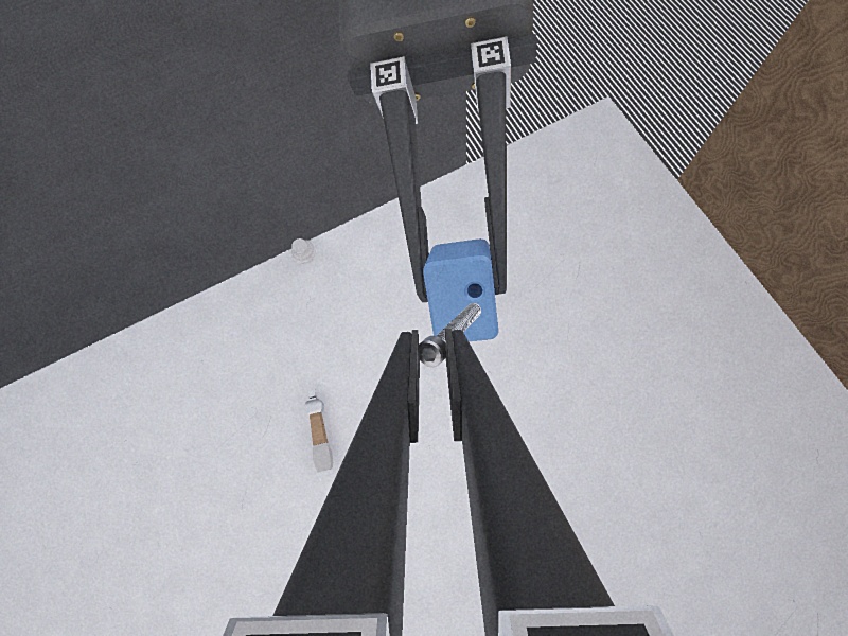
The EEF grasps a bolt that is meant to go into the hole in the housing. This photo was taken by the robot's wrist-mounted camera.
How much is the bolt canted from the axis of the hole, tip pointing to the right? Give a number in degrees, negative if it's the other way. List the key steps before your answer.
Tip at [474, 309]
30 mm back along its center line: [444, 339]
If it were straight, that would be at [474, 340]
The difference has a component of 29.5 px to the left
At about 2.98 px/mm, that's 29.5 / 2.98 = 9.9 mm
Its tail end leans asin(9.9 / 30) = 19° that way, so its tip points to the right
Final answer: 19
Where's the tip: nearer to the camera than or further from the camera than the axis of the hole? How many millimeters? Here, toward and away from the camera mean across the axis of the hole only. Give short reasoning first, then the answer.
Tip at [474, 309], hole at [474, 291]
Gap along the axis ≈ 16.4 mm
Pushed straight in, it lands at [474, 296]
Its miss has a component of 5.1 px further from the camera
Scale that way ≈ 2.24 px/mm
Offset = 5.1 / 2.24 = 2.3 mm
Final answer: Further, 2.3 mm
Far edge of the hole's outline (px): [474, 298]
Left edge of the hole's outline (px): [467, 291]
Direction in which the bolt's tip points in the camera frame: [0.43, -0.35, 0.84]
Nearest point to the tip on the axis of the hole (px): [474, 304]
